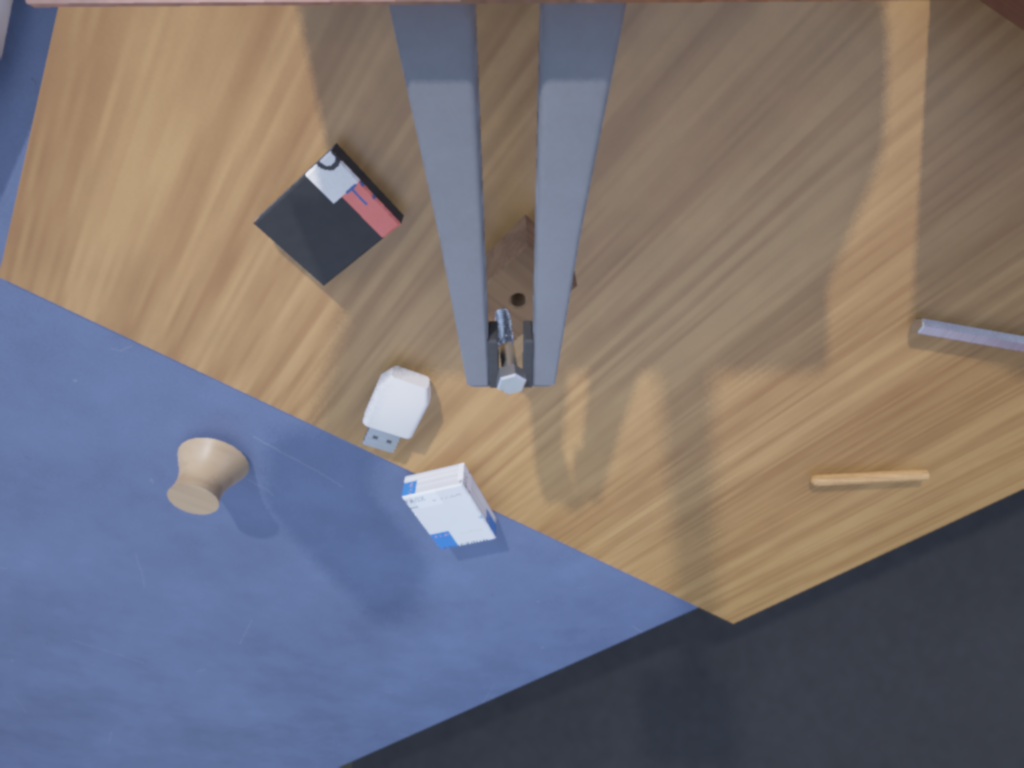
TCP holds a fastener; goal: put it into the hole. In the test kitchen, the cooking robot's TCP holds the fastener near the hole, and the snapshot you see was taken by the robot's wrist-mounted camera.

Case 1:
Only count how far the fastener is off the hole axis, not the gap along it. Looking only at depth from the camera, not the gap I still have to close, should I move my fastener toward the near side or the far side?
Toward the far side.
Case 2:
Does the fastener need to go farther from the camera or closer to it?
Farther from the camera, by 2.3 mm.
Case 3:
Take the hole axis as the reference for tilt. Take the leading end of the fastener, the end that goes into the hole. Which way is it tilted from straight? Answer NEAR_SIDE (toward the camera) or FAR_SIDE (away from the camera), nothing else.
NEAR_SIDE
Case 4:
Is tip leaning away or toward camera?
toward
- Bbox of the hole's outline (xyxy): [510, 294, 526, 307]
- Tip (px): (502, 313)
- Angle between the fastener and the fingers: 97°
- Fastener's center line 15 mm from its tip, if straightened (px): (501, 348)
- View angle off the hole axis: 32°
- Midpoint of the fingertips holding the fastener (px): (511, 377)
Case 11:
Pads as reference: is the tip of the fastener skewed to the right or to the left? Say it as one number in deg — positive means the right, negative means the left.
-5
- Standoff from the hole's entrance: 10.0 mm
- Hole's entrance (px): (518, 300)
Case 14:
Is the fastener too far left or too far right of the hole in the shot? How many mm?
Left, 4.4 mm
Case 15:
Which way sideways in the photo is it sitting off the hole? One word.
left
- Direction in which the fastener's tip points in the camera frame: [-0.10, -0.74, 0.67]
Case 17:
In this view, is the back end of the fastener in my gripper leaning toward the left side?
No
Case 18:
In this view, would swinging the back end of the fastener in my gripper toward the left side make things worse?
No
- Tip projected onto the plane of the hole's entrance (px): (502, 294)
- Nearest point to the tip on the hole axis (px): (518, 321)
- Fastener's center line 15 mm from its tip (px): (507, 353)
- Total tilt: 9°
